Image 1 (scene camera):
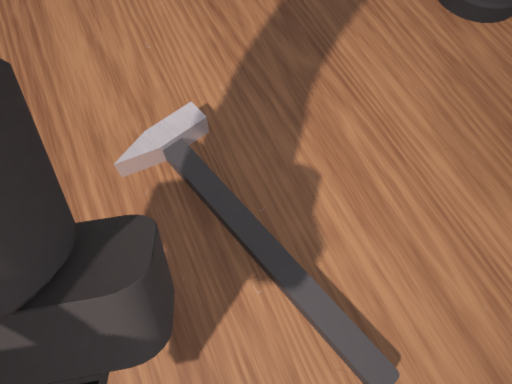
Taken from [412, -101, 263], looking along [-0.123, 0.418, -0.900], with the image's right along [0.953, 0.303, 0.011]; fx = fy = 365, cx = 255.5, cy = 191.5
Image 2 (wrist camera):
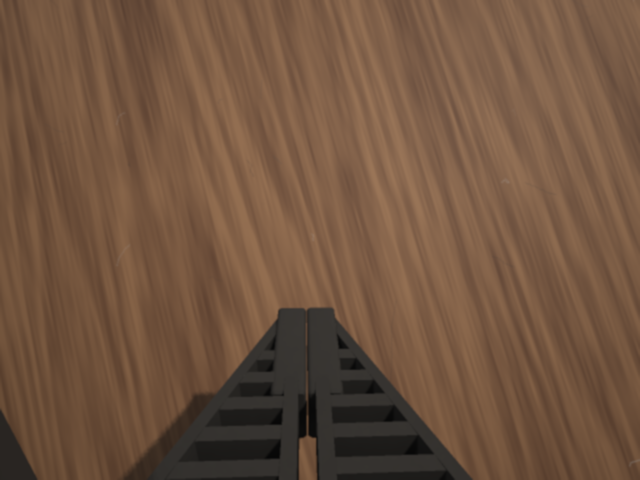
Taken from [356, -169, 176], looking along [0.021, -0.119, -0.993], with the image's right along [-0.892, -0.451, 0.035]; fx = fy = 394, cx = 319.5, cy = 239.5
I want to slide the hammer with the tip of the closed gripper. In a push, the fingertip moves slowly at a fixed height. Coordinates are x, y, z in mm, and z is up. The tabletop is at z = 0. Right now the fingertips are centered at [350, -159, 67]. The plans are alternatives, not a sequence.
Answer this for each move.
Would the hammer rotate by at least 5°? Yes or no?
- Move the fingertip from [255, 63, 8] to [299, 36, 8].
No
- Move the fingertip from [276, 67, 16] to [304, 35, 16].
No
